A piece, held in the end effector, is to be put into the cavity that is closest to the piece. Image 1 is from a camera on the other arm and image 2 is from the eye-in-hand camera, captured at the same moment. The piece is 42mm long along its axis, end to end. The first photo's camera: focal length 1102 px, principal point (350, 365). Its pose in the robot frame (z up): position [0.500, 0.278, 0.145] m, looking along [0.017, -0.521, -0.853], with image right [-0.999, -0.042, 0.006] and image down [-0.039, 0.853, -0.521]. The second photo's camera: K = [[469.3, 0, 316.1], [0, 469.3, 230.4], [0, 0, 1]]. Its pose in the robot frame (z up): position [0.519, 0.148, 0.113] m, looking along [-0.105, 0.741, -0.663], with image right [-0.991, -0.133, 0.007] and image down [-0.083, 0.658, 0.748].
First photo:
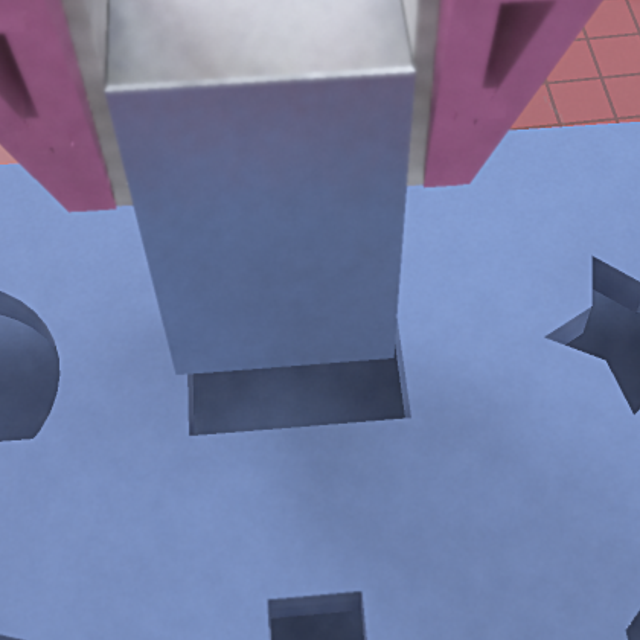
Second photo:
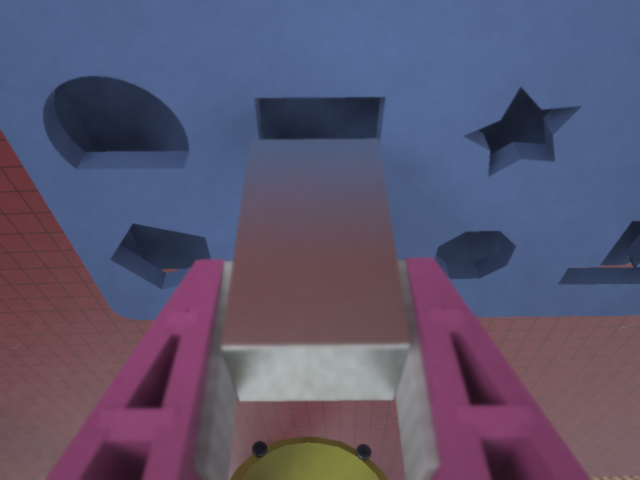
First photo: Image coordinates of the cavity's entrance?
(295, 356)
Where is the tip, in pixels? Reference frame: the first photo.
(280, 303)
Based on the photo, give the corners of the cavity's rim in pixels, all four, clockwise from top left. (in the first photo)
(185, 299), (392, 283), (411, 418), (188, 436)
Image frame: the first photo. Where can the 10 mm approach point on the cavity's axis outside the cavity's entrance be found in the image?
(291, 309)
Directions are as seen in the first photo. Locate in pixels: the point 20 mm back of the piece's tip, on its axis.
(270, 184)
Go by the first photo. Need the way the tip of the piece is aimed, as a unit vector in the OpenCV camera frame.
[-0.01, 0.52, 0.85]
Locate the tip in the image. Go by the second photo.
(314, 173)
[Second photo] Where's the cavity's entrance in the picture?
(319, 137)
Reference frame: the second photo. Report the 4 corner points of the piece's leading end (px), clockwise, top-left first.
(249, 138), (378, 137), (370, 203), (258, 204)
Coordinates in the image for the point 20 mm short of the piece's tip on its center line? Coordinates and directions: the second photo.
(315, 252)
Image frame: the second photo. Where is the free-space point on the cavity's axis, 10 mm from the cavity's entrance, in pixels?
(320, 168)
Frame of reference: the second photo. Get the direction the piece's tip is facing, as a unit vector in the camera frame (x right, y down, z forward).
[-0.01, -0.75, 0.66]
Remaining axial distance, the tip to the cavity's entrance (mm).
11 mm
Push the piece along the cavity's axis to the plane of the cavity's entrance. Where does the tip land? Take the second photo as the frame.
(314, 137)
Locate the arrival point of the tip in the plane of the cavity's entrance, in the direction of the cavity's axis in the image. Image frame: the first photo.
(285, 357)
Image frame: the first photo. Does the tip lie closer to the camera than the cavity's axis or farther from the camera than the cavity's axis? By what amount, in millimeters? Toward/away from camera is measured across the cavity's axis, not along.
0 mm
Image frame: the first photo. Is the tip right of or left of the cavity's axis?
left
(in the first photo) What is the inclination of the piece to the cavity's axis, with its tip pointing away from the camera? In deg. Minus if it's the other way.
0
